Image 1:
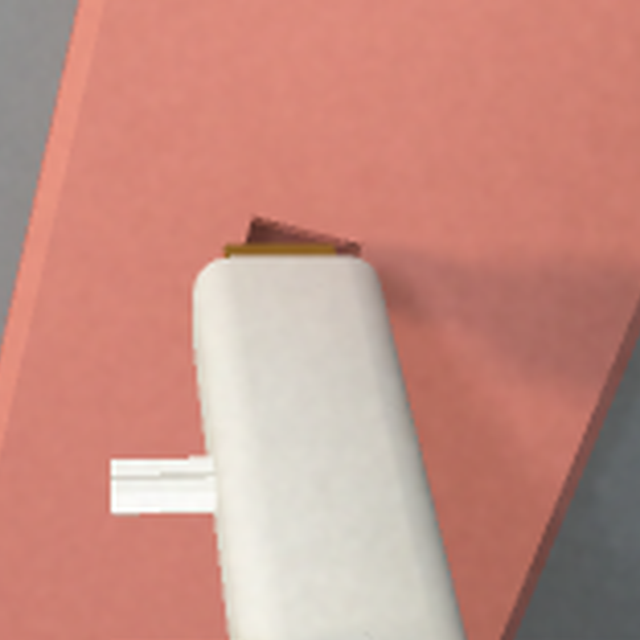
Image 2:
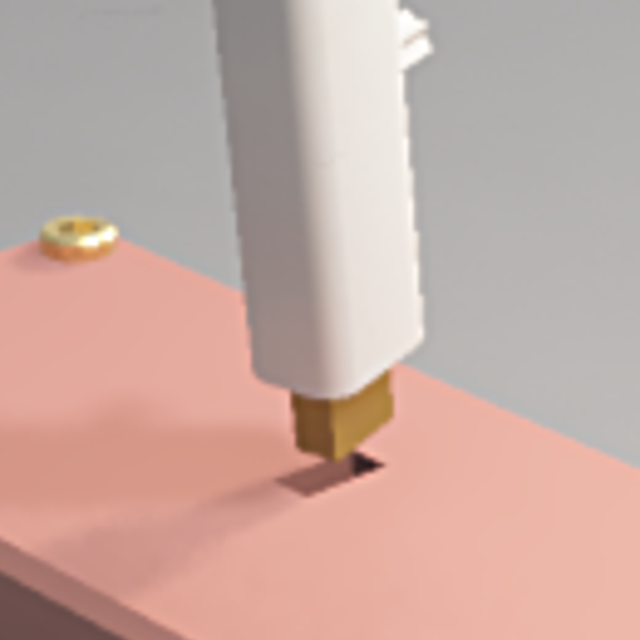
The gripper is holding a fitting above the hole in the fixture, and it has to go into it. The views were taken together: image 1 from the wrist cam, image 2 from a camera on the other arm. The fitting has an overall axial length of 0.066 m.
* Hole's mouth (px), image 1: [300, 255]
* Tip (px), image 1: [277, 267]
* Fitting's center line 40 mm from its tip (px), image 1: [336, 594]
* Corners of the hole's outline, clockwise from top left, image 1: [252, 215], [362, 244], [346, 294], [238, 266]
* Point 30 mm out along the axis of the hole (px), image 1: [298, 485]
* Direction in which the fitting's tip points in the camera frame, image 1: [-0.12, -0.66, 0.74]
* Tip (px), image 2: [345, 435]
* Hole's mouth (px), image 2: [330, 473]
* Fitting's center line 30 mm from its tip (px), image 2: [312, 75]
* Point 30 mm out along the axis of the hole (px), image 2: [317, 102]
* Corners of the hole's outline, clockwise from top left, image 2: [272, 480], [352, 448], [387, 465], [307, 497]
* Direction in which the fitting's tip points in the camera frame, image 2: [0.02, 0.83, 0.56]
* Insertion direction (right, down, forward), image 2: [-0.03, 0.88, 0.48]
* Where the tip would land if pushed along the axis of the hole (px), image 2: [346, 466]
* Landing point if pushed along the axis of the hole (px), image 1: [278, 249]
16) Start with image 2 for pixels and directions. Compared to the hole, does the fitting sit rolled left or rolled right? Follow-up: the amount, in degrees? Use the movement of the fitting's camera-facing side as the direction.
Right, 14°
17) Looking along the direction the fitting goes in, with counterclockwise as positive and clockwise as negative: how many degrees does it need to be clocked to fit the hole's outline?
-14°
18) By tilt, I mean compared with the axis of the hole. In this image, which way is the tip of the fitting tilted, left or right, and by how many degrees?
Right, 3 degrees
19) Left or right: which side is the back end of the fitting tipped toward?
Left
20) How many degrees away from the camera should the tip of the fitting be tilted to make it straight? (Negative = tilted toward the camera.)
-5°
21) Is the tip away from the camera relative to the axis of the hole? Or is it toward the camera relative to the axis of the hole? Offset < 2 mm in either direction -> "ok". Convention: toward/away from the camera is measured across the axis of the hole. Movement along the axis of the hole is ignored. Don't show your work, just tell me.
ok
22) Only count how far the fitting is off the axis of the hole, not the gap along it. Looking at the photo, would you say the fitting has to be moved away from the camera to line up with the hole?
No
